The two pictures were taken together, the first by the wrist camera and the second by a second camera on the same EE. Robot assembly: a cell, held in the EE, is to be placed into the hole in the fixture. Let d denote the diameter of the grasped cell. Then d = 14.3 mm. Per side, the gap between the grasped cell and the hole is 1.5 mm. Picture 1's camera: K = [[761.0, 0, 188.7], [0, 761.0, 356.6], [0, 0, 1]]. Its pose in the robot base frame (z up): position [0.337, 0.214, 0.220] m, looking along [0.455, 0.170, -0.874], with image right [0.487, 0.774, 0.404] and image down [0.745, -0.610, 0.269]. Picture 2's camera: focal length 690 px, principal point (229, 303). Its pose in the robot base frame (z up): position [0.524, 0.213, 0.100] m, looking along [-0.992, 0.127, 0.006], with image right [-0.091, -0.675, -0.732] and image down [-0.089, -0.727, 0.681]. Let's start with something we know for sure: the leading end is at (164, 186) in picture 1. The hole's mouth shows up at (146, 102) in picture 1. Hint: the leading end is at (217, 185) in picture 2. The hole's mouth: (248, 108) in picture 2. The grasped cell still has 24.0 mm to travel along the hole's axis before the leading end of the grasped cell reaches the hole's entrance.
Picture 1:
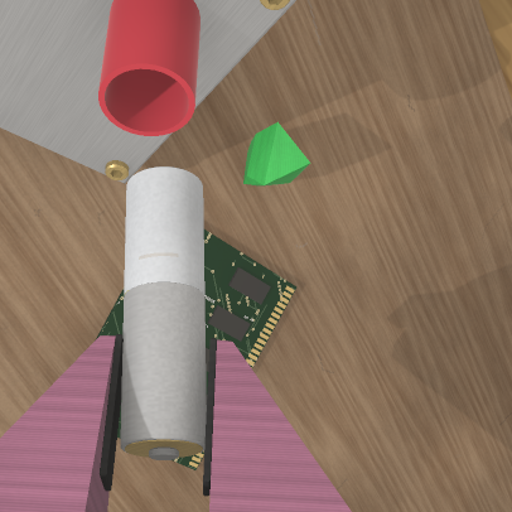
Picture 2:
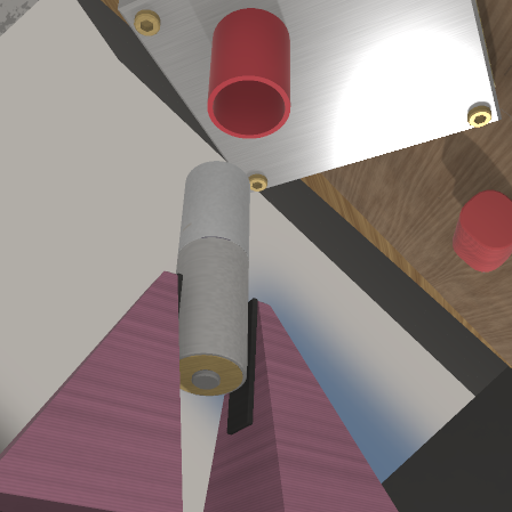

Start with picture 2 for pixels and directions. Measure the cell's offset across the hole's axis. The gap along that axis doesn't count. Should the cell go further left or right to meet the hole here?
right

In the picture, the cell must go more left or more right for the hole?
More right

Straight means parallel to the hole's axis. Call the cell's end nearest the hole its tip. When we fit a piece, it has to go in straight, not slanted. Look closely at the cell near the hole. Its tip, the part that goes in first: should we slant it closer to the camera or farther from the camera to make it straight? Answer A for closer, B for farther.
A

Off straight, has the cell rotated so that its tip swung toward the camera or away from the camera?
Away from the camera
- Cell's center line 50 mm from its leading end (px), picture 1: (163, 449)
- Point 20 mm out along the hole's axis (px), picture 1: (138, 179)
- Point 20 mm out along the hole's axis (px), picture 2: (246, 172)
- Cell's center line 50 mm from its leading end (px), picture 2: (206, 376)
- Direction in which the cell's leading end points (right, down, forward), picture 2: [0.03, -0.78, 0.62]
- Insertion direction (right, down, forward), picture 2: [0.04, -0.86, 0.51]
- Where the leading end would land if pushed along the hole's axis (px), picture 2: (222, 107)
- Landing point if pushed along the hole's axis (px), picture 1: (172, 91)

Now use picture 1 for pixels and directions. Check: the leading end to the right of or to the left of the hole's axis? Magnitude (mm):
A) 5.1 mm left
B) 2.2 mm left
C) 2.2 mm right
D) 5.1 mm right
D
